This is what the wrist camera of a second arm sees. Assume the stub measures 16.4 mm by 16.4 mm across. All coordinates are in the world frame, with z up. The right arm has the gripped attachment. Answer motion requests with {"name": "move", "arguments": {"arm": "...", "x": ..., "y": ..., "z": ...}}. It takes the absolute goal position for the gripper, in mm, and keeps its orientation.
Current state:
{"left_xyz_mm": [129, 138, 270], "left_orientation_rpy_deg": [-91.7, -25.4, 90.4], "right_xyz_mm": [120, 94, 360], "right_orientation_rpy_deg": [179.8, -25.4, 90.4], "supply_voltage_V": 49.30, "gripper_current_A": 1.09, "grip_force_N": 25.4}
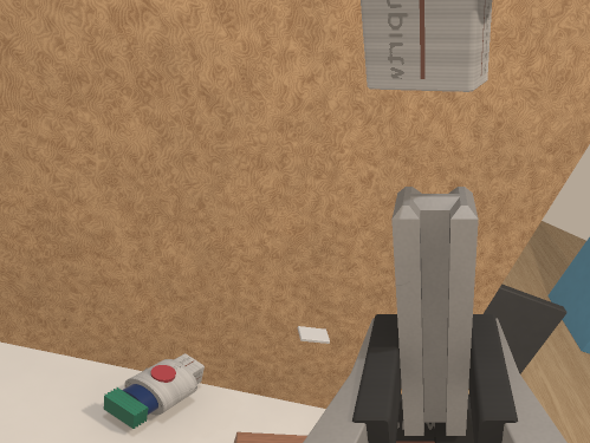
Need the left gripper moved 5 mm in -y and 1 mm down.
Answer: {"name": "move", "arguments": {"arm": "left", "x": 129, "y": 133, "z": 269}}
